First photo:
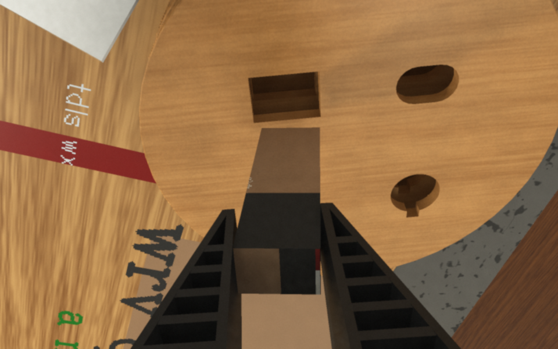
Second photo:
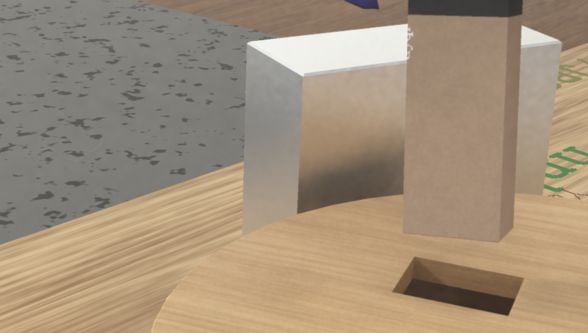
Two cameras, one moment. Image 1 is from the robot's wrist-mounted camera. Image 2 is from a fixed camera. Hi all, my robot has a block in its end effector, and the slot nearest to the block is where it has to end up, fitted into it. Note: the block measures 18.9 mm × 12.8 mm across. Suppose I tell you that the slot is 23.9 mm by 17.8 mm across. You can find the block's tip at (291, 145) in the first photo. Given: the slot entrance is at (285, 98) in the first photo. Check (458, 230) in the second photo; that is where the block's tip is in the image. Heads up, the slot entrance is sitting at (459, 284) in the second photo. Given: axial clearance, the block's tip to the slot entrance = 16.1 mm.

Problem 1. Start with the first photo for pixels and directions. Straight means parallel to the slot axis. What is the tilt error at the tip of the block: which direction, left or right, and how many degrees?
Right, 5°
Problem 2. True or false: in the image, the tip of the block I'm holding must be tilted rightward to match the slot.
False
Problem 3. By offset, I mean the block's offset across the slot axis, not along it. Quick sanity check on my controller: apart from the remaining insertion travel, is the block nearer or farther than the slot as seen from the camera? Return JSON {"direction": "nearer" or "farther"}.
{"direction": "farther"}
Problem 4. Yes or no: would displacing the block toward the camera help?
Yes
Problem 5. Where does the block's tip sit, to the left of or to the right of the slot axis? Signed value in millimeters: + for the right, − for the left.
0.1
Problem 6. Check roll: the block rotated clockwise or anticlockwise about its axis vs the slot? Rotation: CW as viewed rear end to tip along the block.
Clockwise
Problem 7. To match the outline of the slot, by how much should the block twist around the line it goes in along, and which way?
Anticlockwise, 2°.
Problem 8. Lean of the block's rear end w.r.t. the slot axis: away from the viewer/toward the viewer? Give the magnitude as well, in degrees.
11° toward
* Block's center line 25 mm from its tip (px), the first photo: (287, 182)
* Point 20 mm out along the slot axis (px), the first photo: (289, 130)
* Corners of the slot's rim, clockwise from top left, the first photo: (247, 78), (319, 71), (320, 116), (253, 123)
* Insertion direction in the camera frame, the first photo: [-0.05, -0.62, 0.78]
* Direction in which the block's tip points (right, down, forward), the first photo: [0.07, -0.47, 0.88]
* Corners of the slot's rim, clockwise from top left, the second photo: (414, 256), (524, 277), (508, 316), (391, 292)
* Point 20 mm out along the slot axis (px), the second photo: (468, 196)
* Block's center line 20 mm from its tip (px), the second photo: (461, 129)
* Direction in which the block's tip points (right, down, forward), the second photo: [-0.01, 0.98, 0.17]
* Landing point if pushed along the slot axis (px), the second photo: (451, 303)
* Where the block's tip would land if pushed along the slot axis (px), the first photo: (288, 119)
